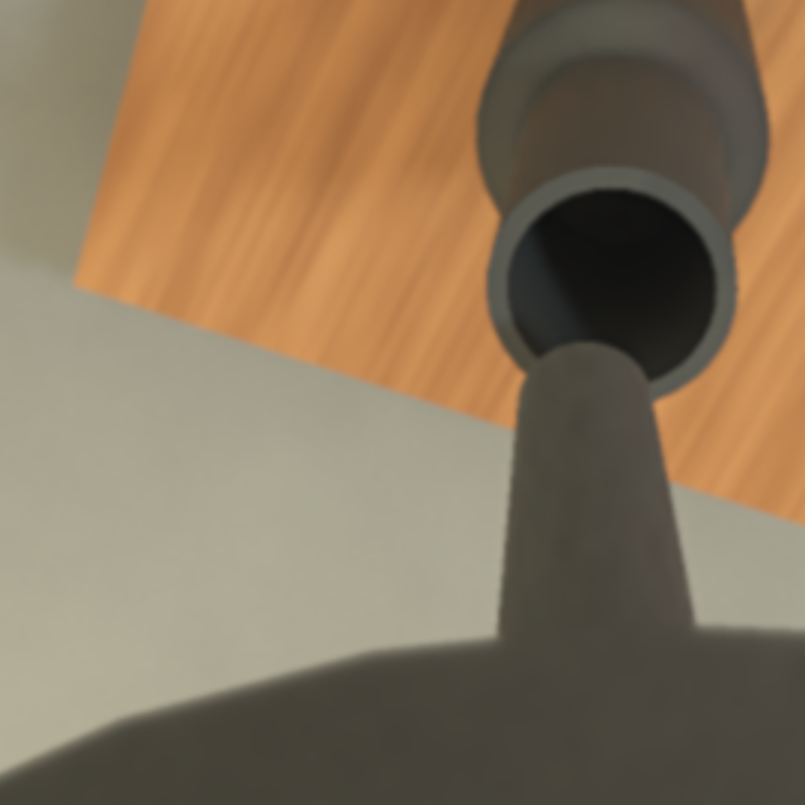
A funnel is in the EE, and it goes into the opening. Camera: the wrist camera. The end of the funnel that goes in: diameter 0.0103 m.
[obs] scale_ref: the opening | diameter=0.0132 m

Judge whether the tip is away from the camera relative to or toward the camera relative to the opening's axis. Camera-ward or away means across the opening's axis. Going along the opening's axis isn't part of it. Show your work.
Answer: Tip at (585, 406), opening at (612, 290)
Gap along the axis ≈ 6.9 mm
Pushed straight in, it lands at (588, 367)
Its miss has a component of 79.2 px away from the camera
Scale that way ≈ 15.07 px/mm
Offset = 79.2 / 15.07 = 5.3 mm
Answer: Away
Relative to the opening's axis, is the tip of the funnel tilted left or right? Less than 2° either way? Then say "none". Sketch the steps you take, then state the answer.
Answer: Tip at (585, 406)
30 mm back along its center line: (597, 644)
If it were straight, that would be at (563, 635)
The difference has a component of 34.5 px right
At about 21.41 px/mm, that's 34.5 / 21.41 = 1.6 mm
Its rear end leans asin(1.6 / 30) = 3° that way, so its tip points left
Answer: Left
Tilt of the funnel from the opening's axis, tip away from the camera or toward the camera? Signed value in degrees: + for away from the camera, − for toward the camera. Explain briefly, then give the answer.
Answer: Tip at (585, 406)
30 mm back along its center line: (597, 644)
If it were straight, that would be at (563, 635)
The difference has a component of 6.4 px away from the camera
At about 19.08 px/mm, that's 6.4 / 19.08 = 0.3 mm
Its rear end leans asin(0.3 / 30) = 1° that way, so its tip points toward the camera
Answer: -1
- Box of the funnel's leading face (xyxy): [517, 342, 652, 468]
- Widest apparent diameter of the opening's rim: 211 px
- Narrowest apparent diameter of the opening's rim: 200 px
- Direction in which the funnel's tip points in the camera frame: [-0.05, -0.39, 0.92]
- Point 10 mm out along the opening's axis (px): (608, 342)
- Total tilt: 3°
